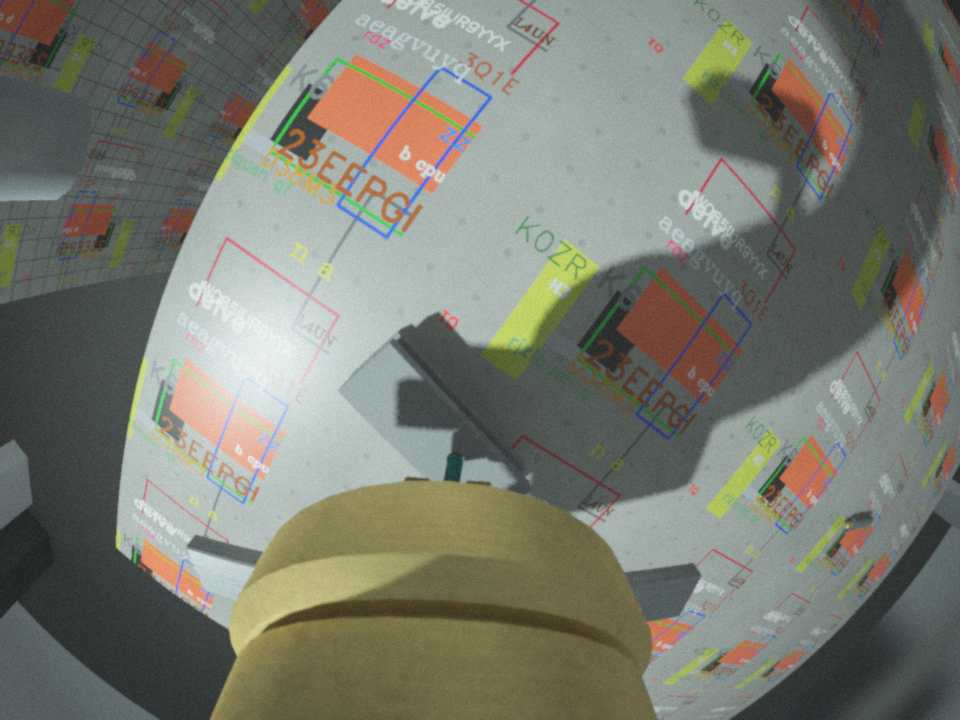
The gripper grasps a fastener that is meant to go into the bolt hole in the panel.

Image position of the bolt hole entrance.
(455, 459)
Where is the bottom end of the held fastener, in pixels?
(455, 461)
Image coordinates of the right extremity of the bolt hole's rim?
(464, 459)
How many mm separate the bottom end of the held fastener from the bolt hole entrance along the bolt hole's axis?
3.2 mm
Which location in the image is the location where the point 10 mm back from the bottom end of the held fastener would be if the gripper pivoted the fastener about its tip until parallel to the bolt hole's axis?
(455, 475)
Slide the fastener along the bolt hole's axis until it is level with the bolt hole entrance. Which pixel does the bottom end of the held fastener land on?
(455, 456)
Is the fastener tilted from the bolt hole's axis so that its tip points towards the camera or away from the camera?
towards
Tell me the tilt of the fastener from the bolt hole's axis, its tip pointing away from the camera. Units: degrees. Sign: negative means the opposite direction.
-8
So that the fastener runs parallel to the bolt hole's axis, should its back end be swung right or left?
right
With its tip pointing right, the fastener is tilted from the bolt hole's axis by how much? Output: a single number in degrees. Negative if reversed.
5
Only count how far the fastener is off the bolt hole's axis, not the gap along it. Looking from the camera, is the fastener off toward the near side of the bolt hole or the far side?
Near side
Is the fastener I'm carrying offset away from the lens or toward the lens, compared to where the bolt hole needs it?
It's offset toward the lens.
